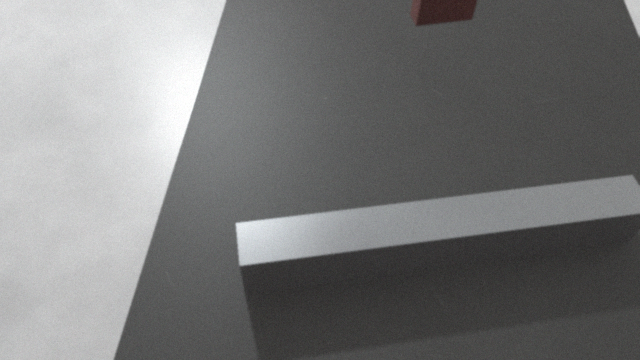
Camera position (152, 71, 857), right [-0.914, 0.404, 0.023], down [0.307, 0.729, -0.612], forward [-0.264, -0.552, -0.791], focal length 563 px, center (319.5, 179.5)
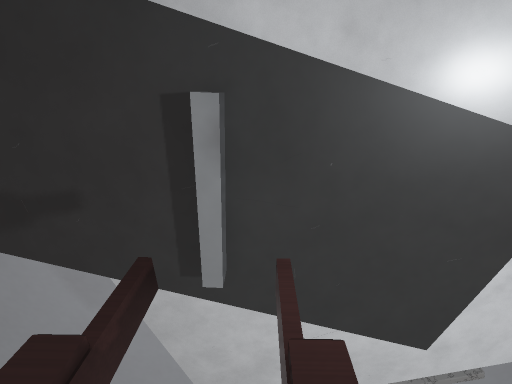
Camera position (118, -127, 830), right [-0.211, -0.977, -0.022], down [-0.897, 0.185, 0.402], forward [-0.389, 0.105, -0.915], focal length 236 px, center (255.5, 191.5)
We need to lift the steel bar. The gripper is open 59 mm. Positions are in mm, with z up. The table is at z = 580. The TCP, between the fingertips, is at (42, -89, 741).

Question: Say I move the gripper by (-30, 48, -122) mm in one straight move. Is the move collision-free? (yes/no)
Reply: yes

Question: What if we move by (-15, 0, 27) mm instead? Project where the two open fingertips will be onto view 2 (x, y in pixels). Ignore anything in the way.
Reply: (142, 347) and (285, 349)

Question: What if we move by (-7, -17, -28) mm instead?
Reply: (205, 244) and (303, 245)

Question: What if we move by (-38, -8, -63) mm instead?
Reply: (215, 250) and (290, 251)
